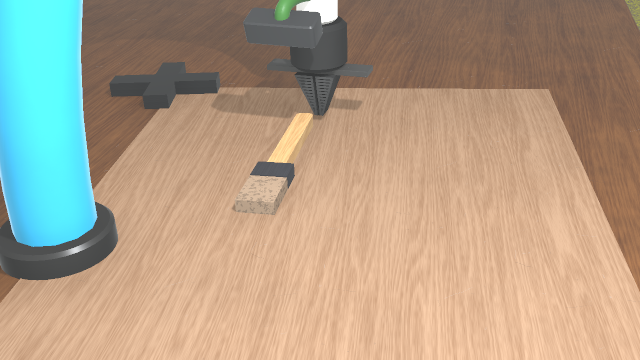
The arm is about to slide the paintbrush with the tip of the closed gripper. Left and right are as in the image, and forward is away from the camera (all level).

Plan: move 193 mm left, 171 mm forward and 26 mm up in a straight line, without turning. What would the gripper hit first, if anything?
Nothing
